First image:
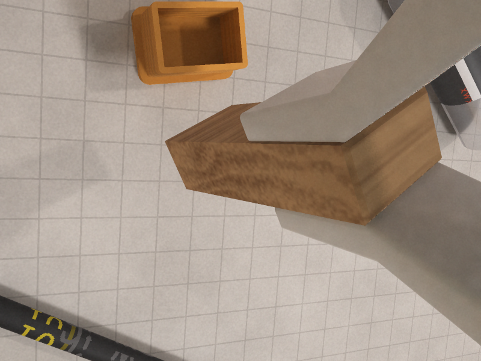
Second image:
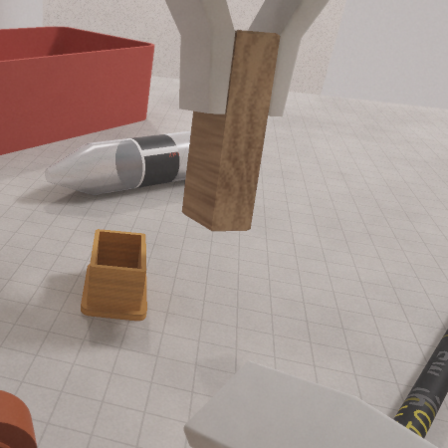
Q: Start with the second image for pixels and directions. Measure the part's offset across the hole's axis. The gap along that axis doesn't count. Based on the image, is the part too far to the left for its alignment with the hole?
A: No
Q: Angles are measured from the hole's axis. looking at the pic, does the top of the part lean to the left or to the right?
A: left
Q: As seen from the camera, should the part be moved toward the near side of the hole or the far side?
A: far
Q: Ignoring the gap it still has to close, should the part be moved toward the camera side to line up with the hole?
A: No
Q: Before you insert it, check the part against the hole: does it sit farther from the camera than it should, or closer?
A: Closer
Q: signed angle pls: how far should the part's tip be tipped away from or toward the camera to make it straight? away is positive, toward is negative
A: +11.6°
